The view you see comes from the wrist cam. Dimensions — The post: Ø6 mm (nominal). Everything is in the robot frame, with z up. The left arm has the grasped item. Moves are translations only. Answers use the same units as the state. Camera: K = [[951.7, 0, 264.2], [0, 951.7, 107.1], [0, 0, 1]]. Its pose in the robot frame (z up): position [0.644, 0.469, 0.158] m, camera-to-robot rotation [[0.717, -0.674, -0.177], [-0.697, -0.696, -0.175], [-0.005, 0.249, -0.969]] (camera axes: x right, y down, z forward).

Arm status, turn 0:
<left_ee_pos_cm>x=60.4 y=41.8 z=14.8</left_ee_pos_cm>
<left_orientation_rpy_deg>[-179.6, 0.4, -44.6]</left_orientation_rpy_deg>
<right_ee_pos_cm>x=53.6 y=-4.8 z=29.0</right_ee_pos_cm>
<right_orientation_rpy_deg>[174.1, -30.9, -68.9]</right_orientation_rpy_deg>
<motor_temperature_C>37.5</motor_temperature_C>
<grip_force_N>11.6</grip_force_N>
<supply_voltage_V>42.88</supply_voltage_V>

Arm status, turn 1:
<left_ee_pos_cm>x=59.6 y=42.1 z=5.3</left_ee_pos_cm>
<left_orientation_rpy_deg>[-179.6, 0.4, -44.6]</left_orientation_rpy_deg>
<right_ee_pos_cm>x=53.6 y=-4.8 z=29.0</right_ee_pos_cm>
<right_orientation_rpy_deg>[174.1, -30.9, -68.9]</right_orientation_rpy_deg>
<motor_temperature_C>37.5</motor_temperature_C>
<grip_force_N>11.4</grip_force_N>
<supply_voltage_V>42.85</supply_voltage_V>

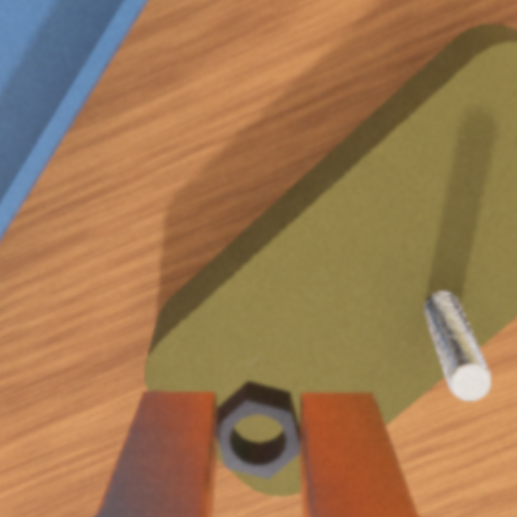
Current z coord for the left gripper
5.3 cm
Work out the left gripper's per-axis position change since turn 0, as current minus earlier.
x=-0.8 y=0.3 z=-9.5
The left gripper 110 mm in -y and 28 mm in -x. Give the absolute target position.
x=56.8 y=31.1 z=5.3
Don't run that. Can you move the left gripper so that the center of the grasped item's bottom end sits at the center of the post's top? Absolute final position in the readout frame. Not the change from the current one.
x=61.6 y=40.0 z=4.2
